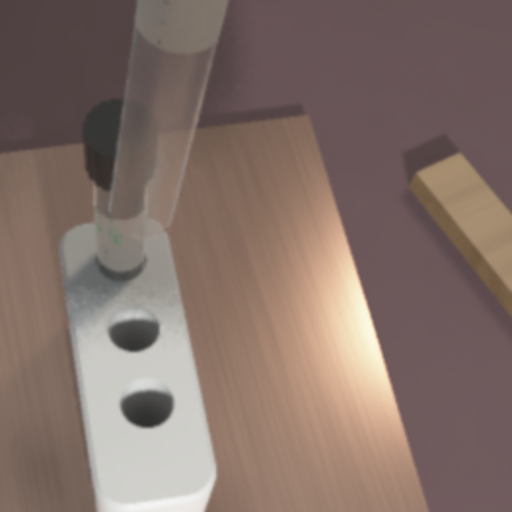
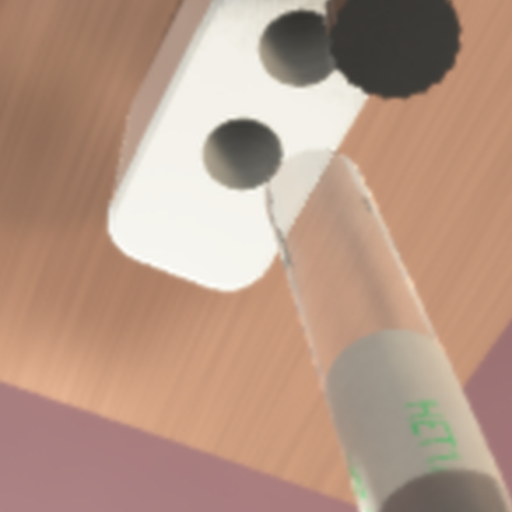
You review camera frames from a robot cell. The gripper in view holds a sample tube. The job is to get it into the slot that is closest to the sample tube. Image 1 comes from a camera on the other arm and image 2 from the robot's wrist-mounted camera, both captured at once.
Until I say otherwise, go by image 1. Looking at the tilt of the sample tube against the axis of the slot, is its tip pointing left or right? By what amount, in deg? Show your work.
Tip at (140, 215)
30 mm back along its center line: (172, 53)
If it were straight, that would be at (144, 63)
The difference has a component of 27.3 px right
At about 8.18 px/mm, that's 27.3 / 8.18 = 3.3 mm
Its back end leans asin(3.3 / 30) = 6° that way, so its tip points left
So: 6 degrees left
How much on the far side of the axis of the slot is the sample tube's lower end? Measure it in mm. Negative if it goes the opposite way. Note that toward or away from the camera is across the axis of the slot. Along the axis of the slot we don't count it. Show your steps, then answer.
Image 1: tip at (140, 215), slot at (133, 328)
Image 2: tip at (312, 189), slot at (301, 48)
Let g be the gap along the axis, d the offset away from image 1's camera, and s the offset to the right in image 1
s ≈ 0.7 mm
In image 1 it looks 17.6 mm out along the axis: 0.48 g + 0.88 d = 17.6
In image 2 it looks 14.3 mm out along the axis: 0.34 g - 0.69 d + 0.64 s = 14.3
Solving: g = 38.6 mm, d = -1.1 mm
So: -1.1
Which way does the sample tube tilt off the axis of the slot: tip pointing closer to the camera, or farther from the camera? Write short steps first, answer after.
Tip at (140, 215)
30 mm back along its center line: (172, 53)
If it were straight, that would be at (144, 63)
The difference has a component of 13.1 px farther from the camera
At about 6.25 px/mm, that's 13.1 / 6.25 = 2.1 mm
Its back end leans asin(2.1 / 30) = 4° that way, so its tip points closer to the camera
So: closer
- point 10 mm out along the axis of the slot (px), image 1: (134, 303)
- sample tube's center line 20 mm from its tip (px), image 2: (352, 291)
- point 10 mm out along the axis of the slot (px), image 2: (303, 76)
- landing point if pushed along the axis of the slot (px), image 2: (300, 57)
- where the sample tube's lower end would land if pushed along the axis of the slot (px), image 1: (136, 333)
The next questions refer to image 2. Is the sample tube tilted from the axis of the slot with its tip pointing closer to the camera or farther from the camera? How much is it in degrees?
1 degree closer
